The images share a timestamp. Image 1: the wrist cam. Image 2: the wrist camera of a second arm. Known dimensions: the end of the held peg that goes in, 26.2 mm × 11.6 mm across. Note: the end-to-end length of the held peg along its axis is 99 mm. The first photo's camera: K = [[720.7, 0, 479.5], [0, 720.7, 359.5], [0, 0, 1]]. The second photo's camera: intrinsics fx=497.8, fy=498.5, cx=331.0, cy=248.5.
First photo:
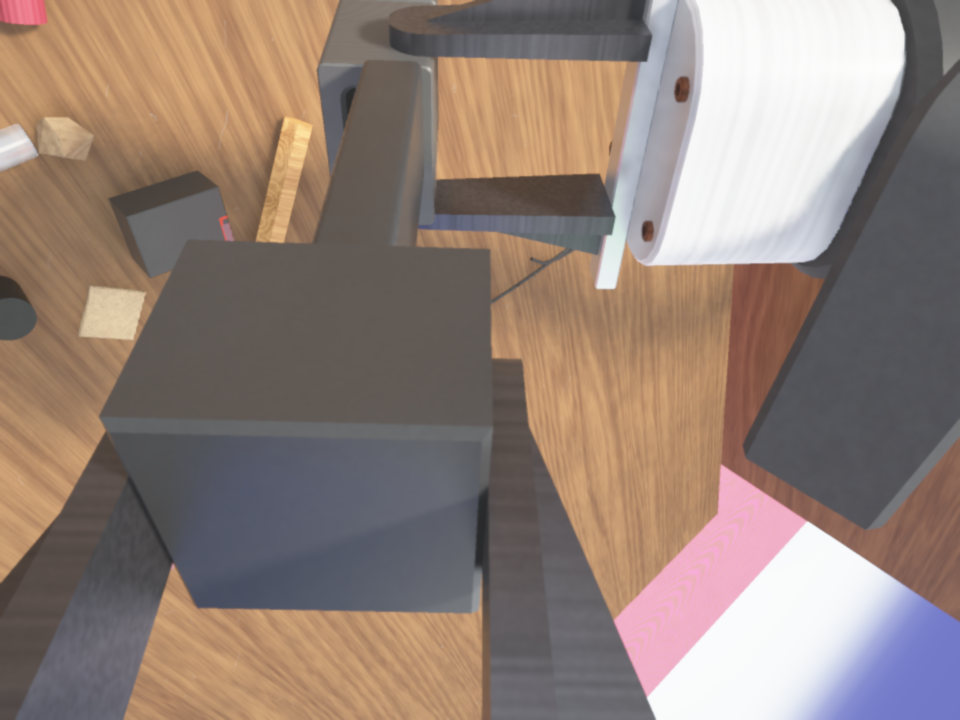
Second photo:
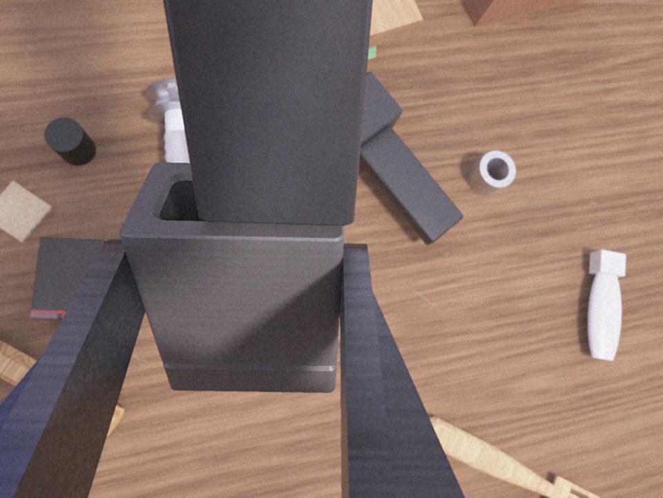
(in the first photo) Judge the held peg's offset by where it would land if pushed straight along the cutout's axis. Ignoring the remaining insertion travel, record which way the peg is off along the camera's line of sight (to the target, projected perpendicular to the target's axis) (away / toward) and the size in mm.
Toward, 8 mm
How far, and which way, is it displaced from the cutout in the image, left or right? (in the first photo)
2 mm right
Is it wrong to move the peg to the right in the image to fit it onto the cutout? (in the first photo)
Yes
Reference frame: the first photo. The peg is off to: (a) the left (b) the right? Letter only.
b
